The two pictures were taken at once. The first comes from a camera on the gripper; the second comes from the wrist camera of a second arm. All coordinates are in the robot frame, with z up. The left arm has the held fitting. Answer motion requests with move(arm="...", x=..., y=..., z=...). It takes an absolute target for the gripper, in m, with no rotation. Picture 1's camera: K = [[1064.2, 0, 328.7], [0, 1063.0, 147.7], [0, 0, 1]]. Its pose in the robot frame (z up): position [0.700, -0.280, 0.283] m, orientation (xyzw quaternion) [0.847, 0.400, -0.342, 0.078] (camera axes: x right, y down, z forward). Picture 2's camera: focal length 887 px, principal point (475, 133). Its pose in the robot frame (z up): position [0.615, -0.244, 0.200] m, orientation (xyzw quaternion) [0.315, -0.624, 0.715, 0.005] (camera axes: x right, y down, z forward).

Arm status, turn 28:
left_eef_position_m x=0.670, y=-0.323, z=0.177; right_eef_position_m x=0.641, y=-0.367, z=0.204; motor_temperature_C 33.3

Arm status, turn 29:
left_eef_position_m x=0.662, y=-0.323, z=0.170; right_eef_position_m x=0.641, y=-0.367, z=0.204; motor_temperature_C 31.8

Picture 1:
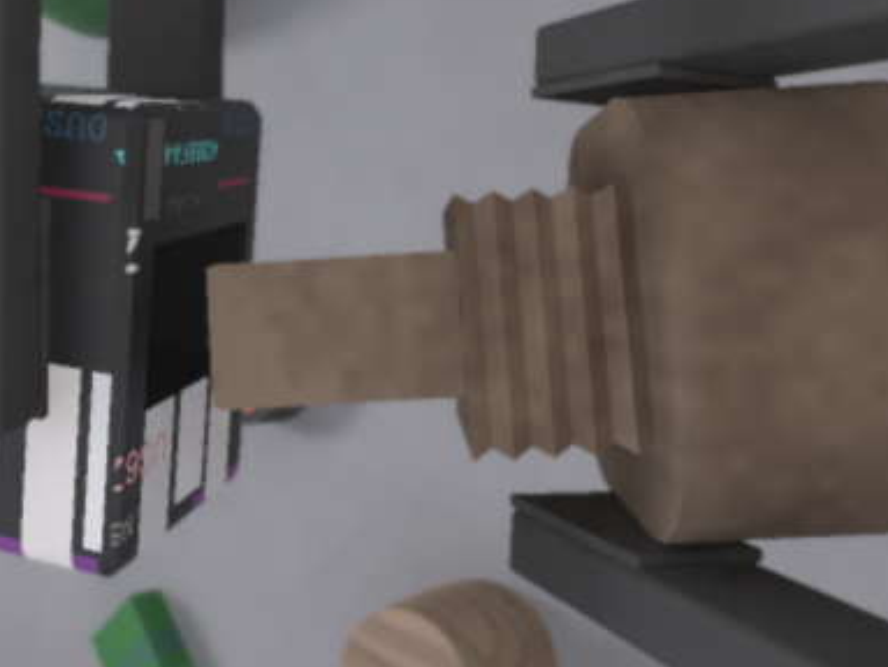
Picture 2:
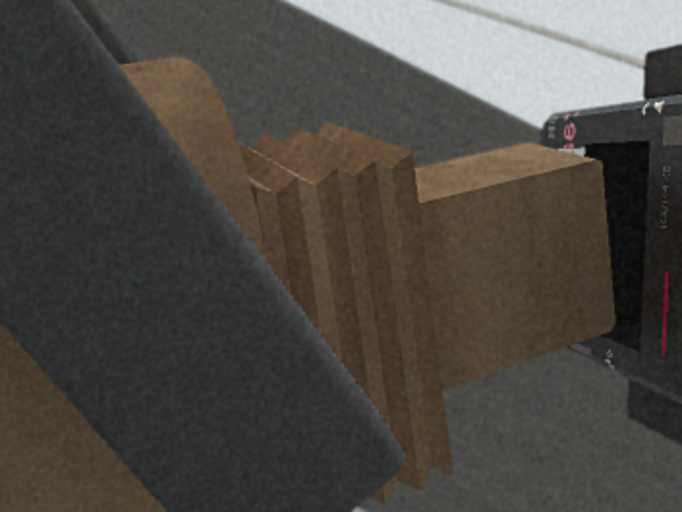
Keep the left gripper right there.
move(arm="left", x=0.662, y=-0.323, z=0.170)
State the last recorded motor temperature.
31.8 C
